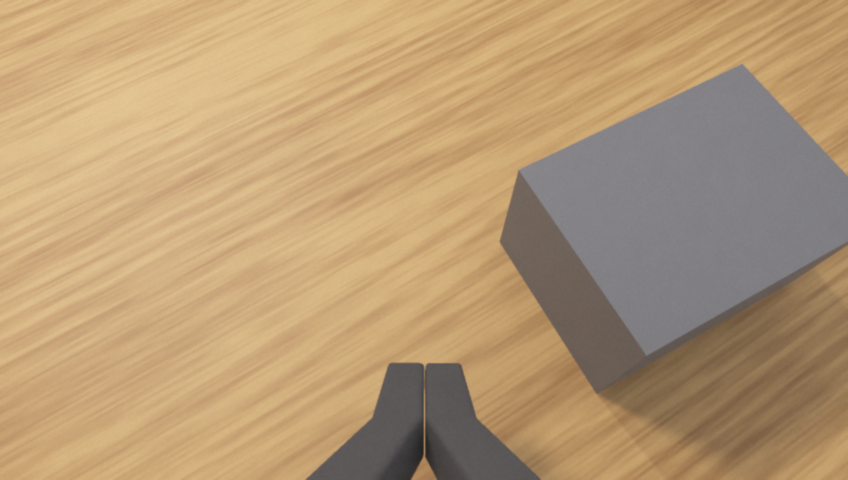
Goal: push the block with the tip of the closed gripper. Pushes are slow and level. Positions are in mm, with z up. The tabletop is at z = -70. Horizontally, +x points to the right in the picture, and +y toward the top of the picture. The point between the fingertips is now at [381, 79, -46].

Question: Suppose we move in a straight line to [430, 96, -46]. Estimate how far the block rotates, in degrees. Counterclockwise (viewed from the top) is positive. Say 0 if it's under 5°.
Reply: 13

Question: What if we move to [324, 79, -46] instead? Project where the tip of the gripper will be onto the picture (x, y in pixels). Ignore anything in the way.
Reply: [172, 383]

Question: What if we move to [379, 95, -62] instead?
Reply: [416, 333]

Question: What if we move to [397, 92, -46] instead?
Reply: [491, 324]

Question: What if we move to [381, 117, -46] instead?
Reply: [424, 229]

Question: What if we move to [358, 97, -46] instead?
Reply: [327, 304]

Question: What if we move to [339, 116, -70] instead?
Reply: [277, 268]

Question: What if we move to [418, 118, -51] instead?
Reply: [568, 234]
